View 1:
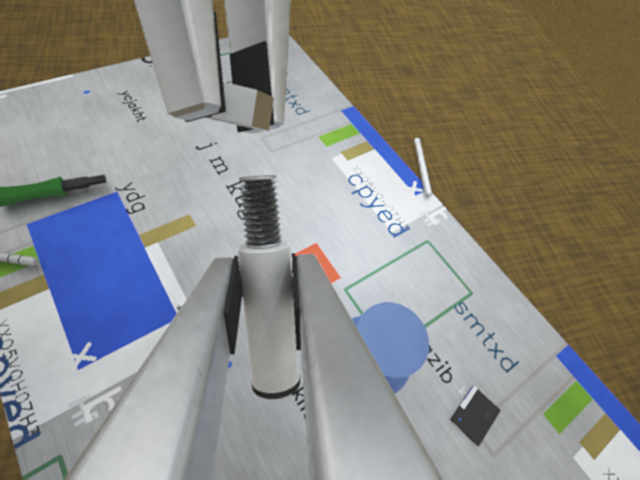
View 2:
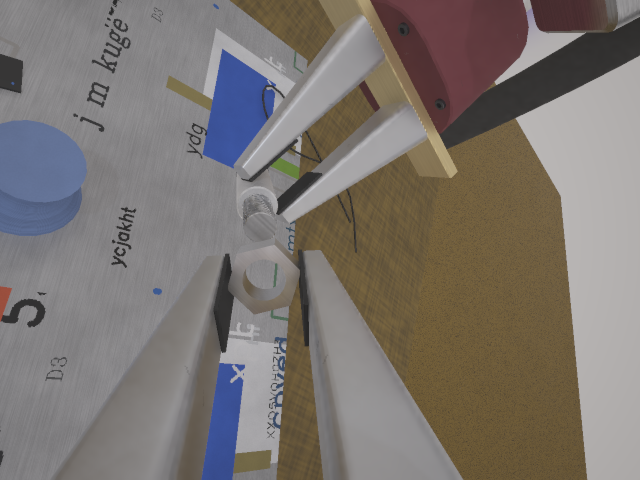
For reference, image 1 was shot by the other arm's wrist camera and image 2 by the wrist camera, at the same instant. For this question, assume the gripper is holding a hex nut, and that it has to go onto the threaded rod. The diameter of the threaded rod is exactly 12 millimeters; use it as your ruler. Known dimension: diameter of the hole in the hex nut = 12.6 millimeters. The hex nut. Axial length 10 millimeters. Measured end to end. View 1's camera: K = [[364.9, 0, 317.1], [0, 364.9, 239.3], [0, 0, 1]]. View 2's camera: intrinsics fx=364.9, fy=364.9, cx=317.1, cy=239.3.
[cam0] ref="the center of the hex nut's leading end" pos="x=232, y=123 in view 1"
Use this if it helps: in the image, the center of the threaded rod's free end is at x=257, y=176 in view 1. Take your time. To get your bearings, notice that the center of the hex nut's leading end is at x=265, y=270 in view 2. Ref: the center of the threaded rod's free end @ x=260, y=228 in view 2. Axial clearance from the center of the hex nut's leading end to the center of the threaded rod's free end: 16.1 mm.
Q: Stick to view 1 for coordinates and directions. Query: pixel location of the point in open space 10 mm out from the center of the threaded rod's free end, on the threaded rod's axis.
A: x=254, y=142
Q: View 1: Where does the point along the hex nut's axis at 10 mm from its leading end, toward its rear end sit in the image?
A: x=237, y=89
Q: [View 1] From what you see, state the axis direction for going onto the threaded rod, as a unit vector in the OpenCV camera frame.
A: [0.06, 0.98, 0.21]
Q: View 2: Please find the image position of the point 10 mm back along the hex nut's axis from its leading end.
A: x=264, y=280
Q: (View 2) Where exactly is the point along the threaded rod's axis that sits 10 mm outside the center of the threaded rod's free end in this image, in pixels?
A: x=262, y=240
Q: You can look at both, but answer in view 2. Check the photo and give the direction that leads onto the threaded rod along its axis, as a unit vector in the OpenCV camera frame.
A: [-0.20, -0.43, 0.88]
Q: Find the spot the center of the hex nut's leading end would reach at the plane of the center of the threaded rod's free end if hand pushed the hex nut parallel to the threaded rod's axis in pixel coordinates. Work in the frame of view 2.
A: x=262, y=247
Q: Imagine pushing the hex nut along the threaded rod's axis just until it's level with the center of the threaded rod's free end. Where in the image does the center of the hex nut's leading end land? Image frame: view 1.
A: x=238, y=176
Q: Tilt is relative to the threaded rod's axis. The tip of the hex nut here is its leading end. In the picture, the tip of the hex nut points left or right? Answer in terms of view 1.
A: left
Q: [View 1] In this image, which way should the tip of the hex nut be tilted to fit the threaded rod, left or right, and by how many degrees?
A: Right, 14 degrees
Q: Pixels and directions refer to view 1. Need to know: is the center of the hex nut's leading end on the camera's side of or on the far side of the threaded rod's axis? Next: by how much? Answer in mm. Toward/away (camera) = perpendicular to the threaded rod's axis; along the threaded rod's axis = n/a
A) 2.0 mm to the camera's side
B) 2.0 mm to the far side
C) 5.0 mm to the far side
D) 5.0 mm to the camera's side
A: C
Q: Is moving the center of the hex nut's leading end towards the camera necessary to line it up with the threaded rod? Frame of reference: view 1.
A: Yes
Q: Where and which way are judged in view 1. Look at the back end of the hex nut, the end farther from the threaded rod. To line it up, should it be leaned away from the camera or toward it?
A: Away
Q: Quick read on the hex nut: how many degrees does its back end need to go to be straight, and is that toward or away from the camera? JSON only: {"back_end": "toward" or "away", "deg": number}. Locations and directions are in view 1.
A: {"back_end": "away", "deg": 5}
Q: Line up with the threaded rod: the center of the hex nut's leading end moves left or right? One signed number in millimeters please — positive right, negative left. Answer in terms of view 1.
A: 6.0
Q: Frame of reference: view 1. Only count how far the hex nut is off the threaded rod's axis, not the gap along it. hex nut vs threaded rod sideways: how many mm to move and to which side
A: 6.0 mm, right
